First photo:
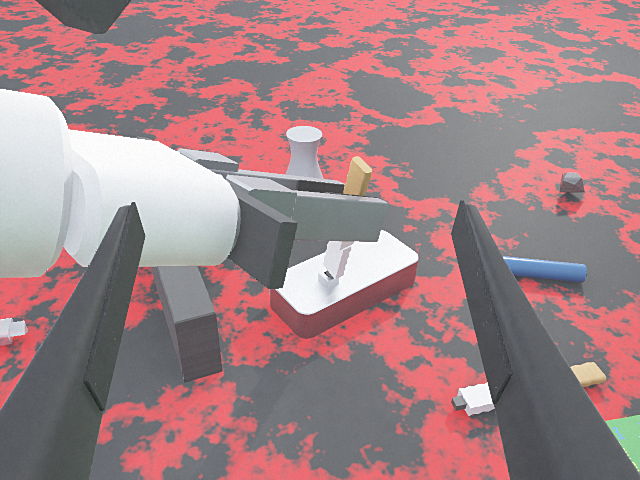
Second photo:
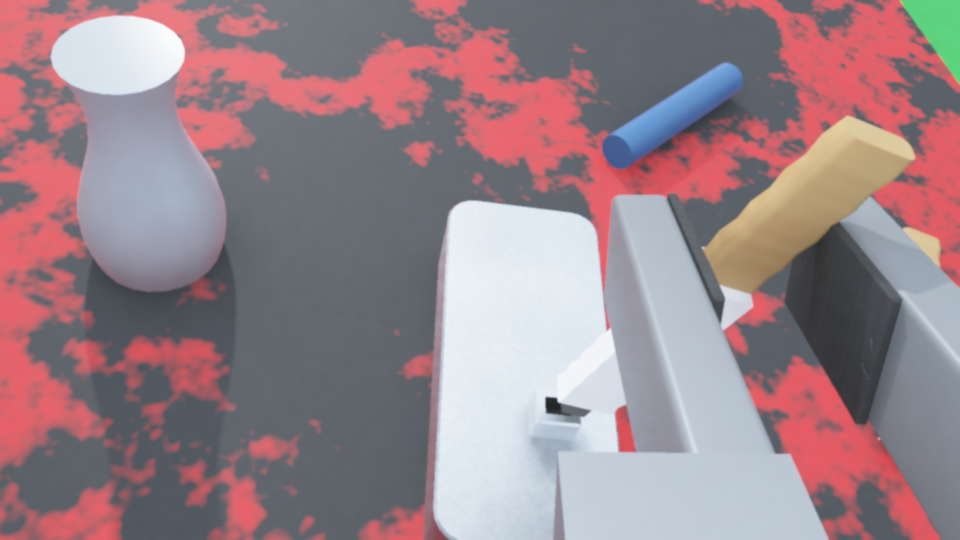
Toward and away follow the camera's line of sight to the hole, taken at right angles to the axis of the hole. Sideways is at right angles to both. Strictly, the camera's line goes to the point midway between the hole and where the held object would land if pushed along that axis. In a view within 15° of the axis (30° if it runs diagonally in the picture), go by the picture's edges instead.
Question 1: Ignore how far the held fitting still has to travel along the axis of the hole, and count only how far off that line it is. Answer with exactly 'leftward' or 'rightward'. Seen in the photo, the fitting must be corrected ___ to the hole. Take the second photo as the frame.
leftward
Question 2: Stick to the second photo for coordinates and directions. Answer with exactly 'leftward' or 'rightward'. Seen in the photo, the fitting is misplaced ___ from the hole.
rightward
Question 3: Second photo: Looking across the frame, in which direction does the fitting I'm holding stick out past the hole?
To the right.
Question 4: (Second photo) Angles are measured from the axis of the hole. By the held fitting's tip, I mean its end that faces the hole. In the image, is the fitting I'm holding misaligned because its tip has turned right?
No
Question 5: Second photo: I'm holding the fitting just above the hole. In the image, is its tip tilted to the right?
No
